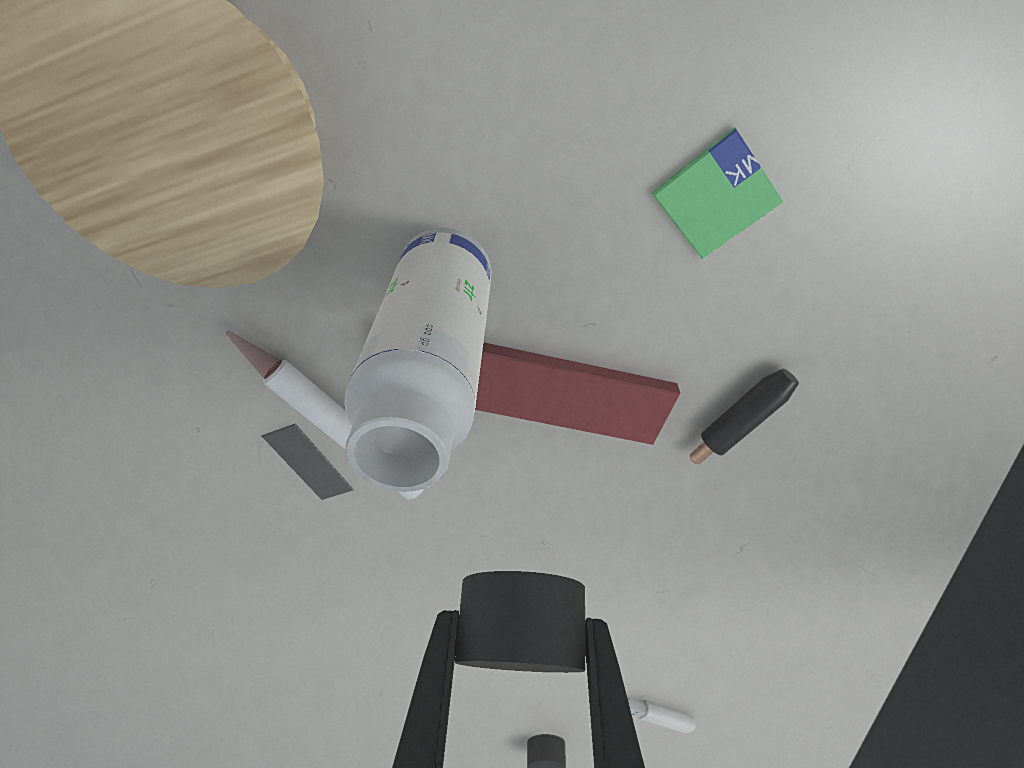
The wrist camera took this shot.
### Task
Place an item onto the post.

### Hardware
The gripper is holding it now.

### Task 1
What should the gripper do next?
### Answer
Swing the item's tail end 23° nearer to the camera, pivoting on its leading end. Shift the item 31 mm to the left and 23 mm nearer to the camera. Then push it straight on.

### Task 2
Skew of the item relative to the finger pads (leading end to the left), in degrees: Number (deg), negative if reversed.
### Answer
-1
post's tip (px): (397, 457)
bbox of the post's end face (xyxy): [346, 420, 446, 491]
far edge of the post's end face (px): (396, 491)
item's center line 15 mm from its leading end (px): (520, 657)
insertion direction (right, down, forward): [0.03, -0.61, 0.79]
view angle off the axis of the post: 46°
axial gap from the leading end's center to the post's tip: 12 mm
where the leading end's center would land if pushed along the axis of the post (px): (524, 539)
